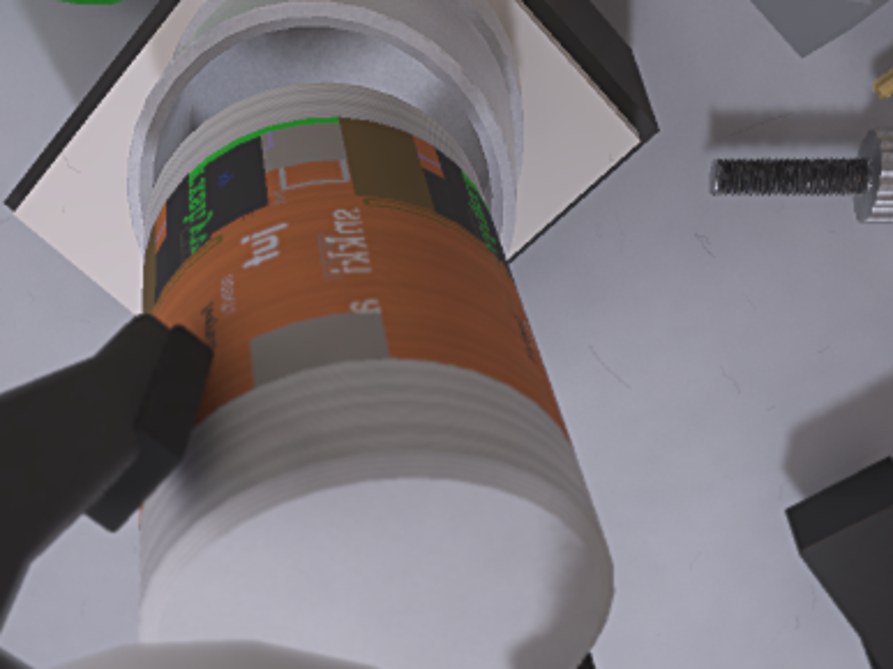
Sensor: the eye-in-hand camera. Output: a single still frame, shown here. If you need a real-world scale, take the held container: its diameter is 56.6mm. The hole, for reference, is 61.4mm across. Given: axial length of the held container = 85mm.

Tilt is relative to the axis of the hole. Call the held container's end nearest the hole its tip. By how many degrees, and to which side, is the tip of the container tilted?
14° to the left
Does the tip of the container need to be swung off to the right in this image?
Yes.
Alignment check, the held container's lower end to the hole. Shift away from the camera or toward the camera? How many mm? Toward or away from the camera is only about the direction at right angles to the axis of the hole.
Away, 2 mm
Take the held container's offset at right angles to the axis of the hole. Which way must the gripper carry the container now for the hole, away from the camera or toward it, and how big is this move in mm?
Away from the camera, 2 mm.
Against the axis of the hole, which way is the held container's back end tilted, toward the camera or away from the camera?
Away
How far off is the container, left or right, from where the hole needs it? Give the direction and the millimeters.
1 mm right
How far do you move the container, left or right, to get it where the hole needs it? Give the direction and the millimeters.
1 mm left
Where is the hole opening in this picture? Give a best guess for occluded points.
(319, 212)
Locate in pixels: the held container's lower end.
(316, 241)
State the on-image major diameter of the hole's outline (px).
348 px
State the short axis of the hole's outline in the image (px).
326 px
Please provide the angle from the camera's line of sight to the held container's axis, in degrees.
33°
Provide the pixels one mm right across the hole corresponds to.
5.6
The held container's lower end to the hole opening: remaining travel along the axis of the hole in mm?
17 mm
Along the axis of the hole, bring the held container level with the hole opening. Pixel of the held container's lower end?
(328, 203)
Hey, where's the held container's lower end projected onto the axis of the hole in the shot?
(307, 250)
